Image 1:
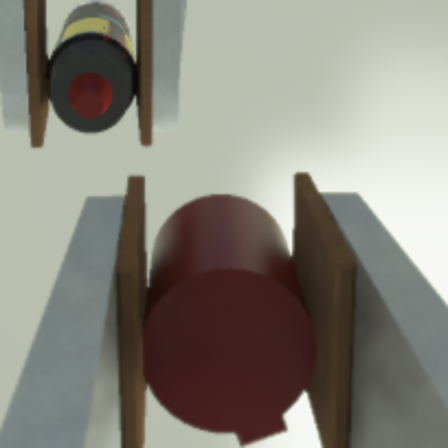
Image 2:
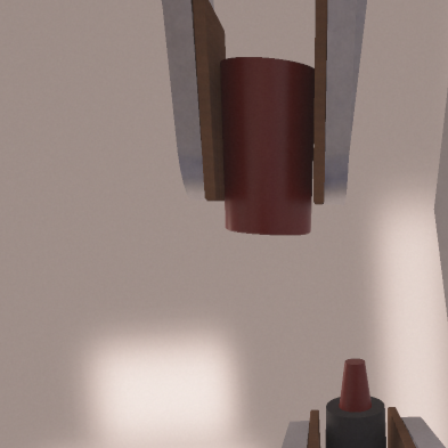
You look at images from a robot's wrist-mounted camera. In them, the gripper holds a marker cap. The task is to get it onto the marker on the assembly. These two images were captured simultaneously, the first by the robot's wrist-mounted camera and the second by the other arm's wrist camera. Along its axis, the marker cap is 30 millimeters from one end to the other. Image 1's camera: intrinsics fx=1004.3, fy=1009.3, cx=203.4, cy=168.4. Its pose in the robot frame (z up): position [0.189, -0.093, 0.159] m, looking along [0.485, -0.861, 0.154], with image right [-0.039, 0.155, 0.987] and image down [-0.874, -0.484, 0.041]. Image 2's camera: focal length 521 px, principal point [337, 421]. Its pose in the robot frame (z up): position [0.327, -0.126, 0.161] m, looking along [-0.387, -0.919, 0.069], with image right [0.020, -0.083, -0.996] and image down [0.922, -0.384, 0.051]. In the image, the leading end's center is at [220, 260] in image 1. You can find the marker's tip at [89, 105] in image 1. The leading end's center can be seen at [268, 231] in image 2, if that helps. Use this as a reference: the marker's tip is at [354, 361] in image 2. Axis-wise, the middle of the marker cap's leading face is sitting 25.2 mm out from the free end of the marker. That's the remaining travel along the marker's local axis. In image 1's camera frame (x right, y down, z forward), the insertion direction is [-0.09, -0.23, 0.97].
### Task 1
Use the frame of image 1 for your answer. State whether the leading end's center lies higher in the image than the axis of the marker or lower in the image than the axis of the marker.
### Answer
Lower
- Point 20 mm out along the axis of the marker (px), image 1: [86, 131]
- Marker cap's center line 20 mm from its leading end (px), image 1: [225, 316]
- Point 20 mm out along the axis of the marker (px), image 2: [353, 263]
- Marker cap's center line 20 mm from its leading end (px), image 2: [268, 127]
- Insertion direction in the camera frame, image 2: [0.03, 0.91, 0.42]
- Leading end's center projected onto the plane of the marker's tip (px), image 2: [277, 342]
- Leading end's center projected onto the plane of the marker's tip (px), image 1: [203, 209]
